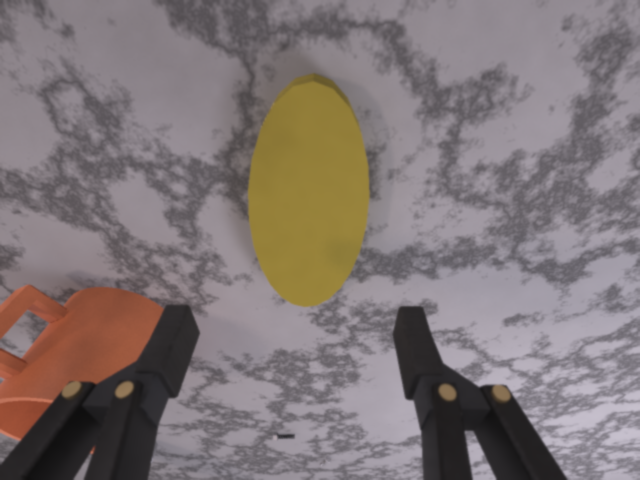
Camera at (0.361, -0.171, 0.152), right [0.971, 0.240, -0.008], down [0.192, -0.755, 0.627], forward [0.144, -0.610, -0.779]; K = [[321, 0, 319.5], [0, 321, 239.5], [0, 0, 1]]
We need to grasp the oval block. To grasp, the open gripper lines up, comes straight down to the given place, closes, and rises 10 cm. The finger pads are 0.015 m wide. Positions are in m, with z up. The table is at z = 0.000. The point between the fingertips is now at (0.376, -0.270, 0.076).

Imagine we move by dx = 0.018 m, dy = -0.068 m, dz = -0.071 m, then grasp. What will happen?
It slips out as the fingers close.
